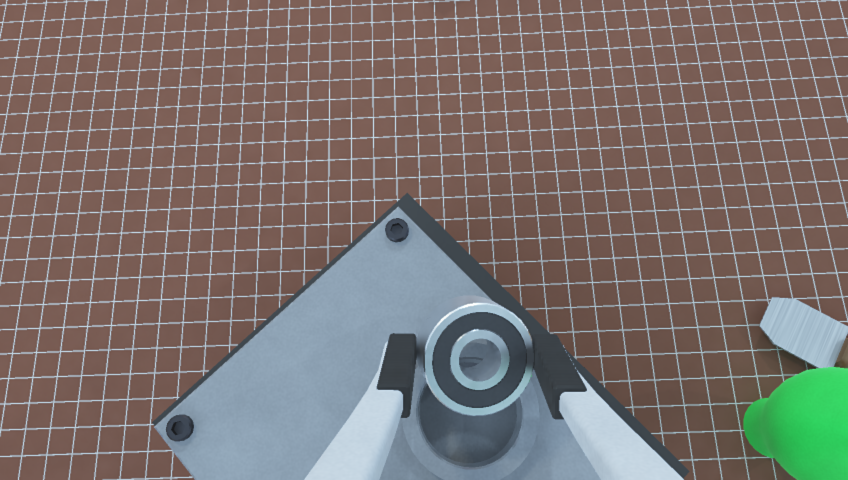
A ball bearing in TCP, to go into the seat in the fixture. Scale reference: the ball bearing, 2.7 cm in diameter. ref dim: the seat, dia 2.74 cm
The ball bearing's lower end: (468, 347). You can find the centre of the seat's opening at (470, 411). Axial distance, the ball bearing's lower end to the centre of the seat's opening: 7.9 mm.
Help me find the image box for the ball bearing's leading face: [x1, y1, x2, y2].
[416, 295, 518, 399]
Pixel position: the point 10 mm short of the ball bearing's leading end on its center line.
(477, 357)
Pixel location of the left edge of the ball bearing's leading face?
(415, 349)
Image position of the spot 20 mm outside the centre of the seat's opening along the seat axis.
(474, 412)
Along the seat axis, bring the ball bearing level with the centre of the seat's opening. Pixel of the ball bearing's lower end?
(466, 350)
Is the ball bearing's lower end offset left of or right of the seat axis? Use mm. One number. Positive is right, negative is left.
-0.6
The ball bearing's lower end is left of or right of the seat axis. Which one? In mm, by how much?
Left, 0.6 mm
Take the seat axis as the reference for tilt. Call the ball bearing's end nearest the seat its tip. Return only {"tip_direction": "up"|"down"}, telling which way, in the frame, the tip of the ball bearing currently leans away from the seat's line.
{"tip_direction": "up"}
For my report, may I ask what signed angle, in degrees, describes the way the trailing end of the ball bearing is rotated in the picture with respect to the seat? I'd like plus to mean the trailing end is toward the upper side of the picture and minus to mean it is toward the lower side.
-18.7°
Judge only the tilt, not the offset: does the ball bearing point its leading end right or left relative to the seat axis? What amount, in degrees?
Left, 10.3°
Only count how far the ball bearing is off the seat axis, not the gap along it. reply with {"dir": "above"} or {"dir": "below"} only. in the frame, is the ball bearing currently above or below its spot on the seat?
{"dir": "above"}
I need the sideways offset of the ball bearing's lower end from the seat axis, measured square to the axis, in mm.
15.8 mm
